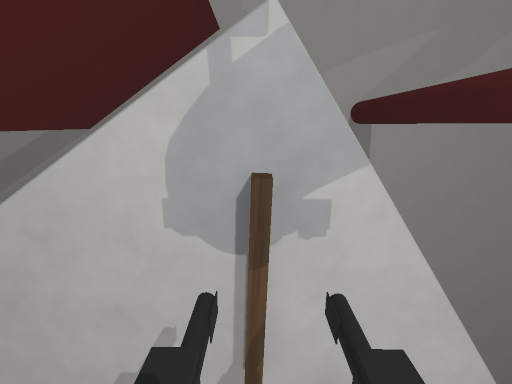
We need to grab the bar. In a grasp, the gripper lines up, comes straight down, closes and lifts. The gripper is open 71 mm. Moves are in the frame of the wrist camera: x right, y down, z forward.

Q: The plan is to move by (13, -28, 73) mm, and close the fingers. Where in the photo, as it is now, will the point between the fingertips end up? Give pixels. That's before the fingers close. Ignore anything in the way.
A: (281, 239)

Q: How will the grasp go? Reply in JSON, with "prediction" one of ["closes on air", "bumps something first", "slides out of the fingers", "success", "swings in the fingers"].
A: {"prediction": "success"}
